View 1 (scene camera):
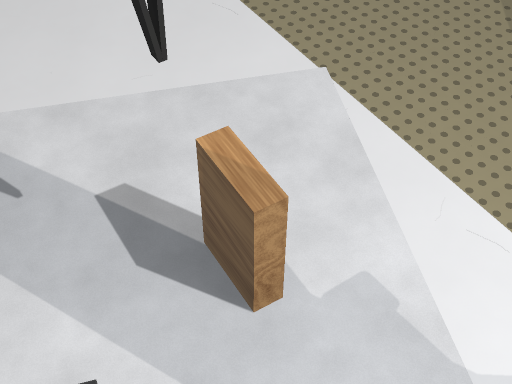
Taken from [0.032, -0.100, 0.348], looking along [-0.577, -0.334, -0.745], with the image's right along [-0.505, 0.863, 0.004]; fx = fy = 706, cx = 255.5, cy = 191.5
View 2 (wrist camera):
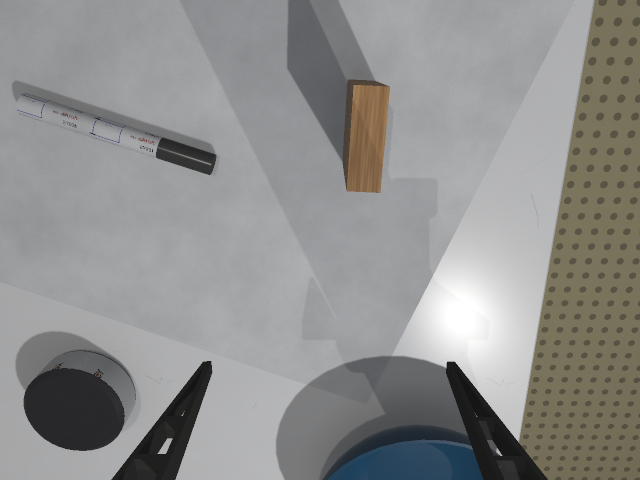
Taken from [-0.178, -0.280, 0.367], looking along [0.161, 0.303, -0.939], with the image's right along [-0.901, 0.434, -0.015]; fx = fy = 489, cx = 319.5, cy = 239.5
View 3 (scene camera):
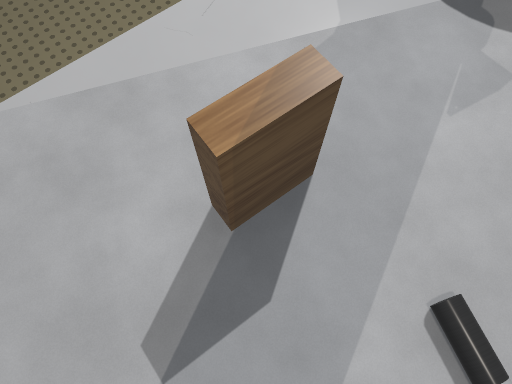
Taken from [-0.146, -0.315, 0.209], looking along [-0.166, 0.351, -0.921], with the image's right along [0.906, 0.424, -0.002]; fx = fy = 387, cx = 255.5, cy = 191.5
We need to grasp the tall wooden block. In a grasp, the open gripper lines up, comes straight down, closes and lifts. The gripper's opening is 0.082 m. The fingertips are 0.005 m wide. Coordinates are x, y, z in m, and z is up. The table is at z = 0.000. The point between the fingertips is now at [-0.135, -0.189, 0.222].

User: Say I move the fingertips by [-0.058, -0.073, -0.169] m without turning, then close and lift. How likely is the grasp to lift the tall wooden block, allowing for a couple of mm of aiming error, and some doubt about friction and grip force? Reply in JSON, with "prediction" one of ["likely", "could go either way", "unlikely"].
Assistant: {"prediction": "could go either way"}
